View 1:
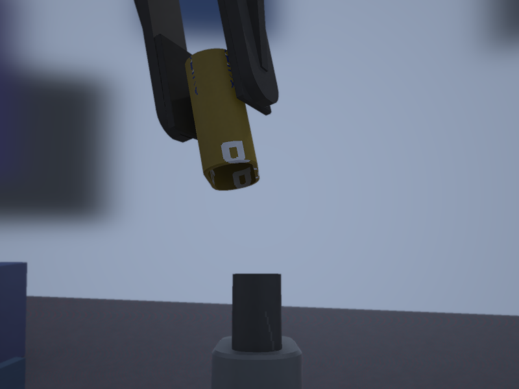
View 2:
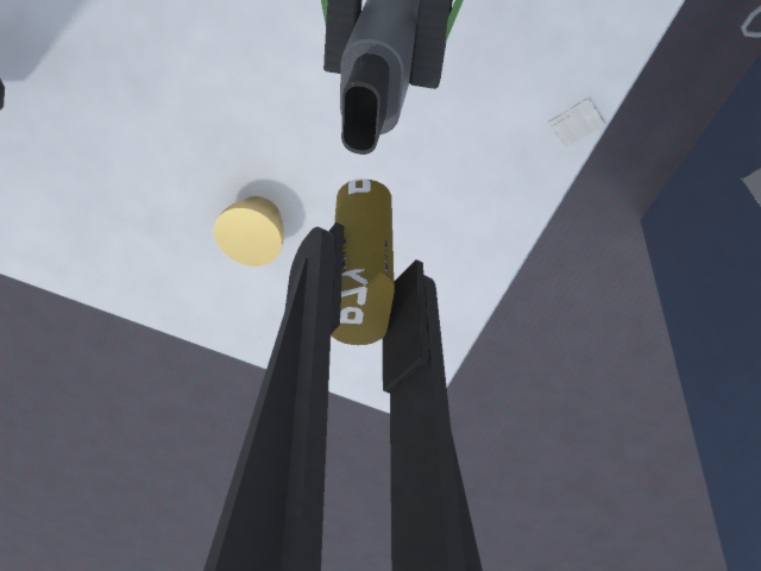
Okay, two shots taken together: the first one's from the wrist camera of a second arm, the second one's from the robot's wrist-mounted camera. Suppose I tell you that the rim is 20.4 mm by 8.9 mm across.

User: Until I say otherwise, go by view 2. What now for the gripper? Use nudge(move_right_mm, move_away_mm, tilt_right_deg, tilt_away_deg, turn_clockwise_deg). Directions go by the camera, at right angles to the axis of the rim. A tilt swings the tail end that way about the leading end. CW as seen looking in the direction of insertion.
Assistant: nudge(-7.6, -9.2, -11, 2, -3)

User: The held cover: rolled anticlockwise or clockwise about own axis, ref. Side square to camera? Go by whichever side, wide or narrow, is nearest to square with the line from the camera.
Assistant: clockwise

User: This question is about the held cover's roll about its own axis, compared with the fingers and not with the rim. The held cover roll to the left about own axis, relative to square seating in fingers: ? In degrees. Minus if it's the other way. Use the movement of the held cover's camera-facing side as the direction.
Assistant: 27
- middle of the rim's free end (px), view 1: (256, 274)
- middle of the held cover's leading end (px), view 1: (233, 177)
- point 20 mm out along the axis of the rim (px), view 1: (256, 177)
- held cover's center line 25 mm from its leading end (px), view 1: (216, 83)
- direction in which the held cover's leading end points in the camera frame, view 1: [0.19, 0.96, -0.22]
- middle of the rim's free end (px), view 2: (360, 119)
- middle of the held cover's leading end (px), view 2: (361, 218)
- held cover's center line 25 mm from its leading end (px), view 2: (360, 301)
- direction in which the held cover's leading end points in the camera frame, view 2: [-0.01, -0.74, 0.68]
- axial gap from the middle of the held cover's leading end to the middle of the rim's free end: 22.9 mm
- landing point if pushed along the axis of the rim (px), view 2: (380, 159)
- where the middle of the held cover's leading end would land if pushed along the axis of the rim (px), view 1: (232, 275)
